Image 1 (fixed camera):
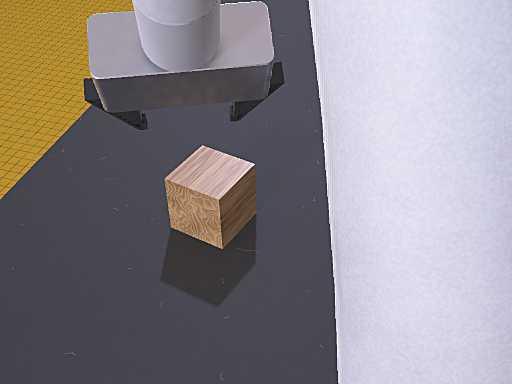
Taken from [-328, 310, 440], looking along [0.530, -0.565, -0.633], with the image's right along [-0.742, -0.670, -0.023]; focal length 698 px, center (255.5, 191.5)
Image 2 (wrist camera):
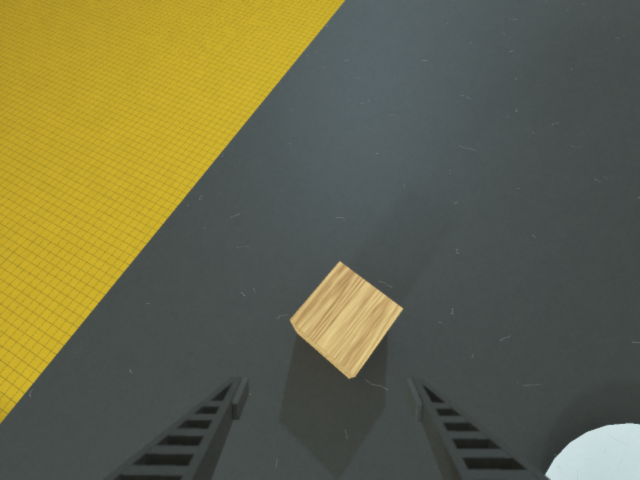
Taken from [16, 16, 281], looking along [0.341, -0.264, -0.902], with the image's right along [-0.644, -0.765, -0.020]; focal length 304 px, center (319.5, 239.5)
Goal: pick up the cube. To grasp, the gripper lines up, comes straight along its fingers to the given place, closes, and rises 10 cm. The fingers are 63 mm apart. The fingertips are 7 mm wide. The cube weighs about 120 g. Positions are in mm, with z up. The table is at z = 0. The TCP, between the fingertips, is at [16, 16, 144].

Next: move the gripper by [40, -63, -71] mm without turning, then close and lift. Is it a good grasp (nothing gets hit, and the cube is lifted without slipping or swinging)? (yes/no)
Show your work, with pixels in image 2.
Open fingertips: [312, 275] and [401, 275]
Their height above the table: 73 mm
Way in: clear.
Between the pads: nothing. They close 15 mm short of it.
Answer: no
